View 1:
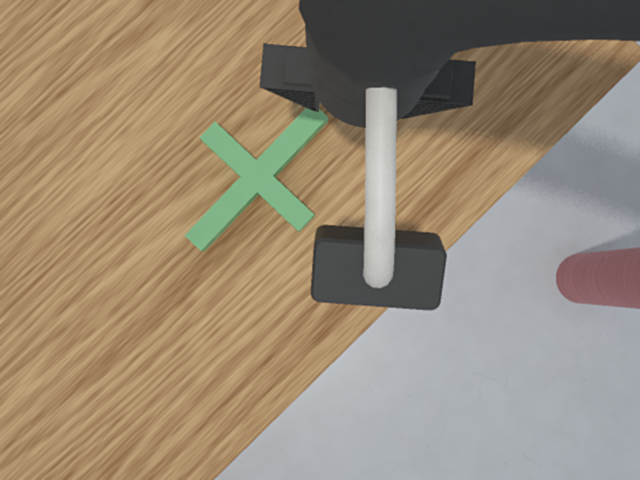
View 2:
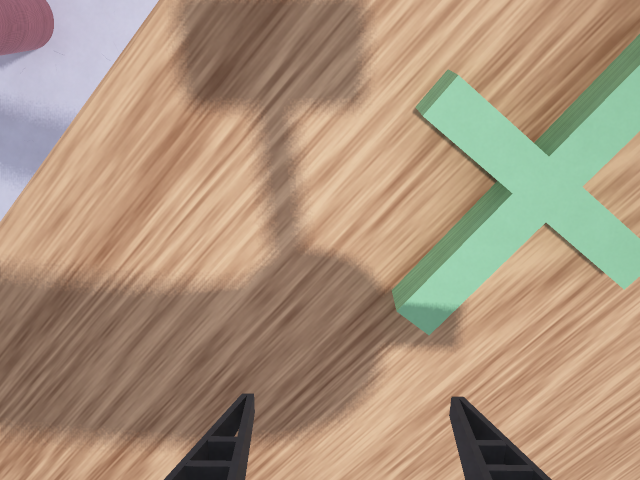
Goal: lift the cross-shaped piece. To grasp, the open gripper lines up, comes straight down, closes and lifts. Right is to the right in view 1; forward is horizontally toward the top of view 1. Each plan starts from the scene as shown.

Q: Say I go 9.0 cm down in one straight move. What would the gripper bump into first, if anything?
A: The cross-shaped piece

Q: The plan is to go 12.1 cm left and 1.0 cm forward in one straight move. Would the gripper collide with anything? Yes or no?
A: No

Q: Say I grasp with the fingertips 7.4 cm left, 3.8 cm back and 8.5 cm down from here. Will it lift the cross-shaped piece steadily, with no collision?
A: Yes.

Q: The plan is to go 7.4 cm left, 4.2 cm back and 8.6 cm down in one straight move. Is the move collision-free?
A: No

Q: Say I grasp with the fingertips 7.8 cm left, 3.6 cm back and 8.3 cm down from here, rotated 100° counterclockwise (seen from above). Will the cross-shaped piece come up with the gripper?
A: Yes

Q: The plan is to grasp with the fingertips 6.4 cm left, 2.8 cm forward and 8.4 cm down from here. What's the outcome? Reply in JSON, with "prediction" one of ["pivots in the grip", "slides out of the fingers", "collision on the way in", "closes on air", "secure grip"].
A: {"prediction": "collision on the way in"}

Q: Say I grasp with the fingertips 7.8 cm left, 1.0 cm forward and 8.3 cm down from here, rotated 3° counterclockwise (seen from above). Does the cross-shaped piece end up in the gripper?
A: No.

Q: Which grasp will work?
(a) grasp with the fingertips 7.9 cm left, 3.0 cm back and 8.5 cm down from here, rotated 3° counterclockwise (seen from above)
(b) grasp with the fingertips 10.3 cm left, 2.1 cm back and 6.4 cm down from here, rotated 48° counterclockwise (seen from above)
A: (a)

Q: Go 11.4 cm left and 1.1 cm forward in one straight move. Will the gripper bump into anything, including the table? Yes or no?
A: No

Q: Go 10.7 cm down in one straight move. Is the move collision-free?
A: No.
